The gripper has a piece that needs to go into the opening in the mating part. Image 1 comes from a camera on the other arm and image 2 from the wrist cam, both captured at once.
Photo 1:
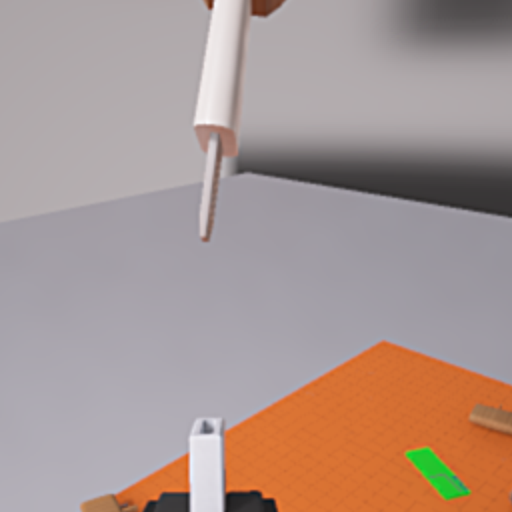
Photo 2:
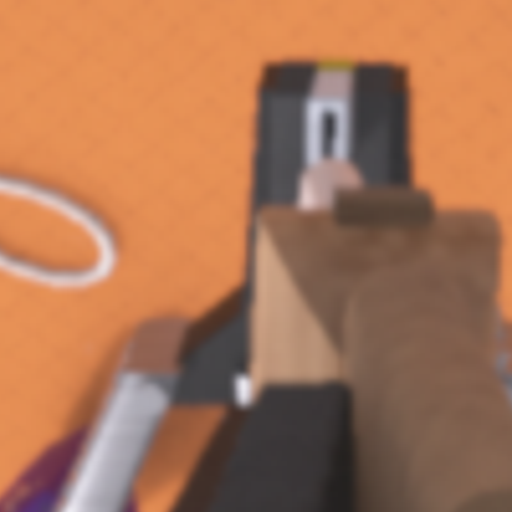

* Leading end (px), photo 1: (204, 239)
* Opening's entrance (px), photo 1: (208, 426)
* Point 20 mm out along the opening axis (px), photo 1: (205, 287)
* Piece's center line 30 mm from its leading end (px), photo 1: (231, 25)
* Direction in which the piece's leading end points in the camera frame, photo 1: [-0.13, 0.99, 0.04]
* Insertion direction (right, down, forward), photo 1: [0.01, 0.99, 0.10]
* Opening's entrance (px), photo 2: (328, 144)
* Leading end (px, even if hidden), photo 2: (315, 200)
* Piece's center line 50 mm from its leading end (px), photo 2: (377, 371)
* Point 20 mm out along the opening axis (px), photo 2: (319, 193)
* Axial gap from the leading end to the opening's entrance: 26.7 mm
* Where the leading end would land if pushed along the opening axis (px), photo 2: (328, 133)
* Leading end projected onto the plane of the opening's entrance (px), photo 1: (208, 424)
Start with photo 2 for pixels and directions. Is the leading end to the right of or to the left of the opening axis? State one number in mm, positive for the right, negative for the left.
-0.3
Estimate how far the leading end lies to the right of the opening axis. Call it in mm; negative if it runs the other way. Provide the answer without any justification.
-0.3
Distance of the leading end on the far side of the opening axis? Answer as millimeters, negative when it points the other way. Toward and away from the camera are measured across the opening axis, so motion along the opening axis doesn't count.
-1.3
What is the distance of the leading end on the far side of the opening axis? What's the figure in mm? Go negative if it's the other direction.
-1.3
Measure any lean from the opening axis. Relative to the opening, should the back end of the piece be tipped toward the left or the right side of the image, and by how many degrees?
Toward the left side, 7.7 degrees
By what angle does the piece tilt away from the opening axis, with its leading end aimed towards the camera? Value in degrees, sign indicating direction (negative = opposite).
-4.4
